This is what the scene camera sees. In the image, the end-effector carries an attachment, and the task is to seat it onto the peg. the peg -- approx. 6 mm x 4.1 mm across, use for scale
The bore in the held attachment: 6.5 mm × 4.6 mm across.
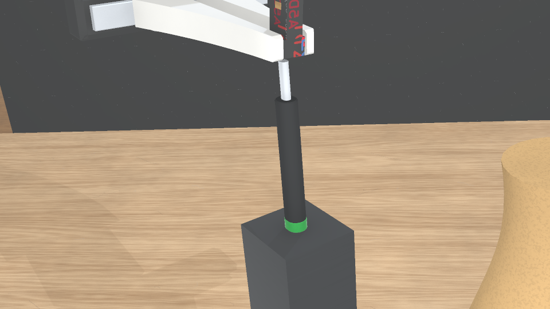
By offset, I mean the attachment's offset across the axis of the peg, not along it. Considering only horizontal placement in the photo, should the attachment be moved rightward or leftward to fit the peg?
It should be moved leftward.

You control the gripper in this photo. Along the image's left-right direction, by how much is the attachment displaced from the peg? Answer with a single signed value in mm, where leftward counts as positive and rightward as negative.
-1.4 mm

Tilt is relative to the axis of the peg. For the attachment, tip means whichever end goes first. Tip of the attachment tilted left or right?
Left
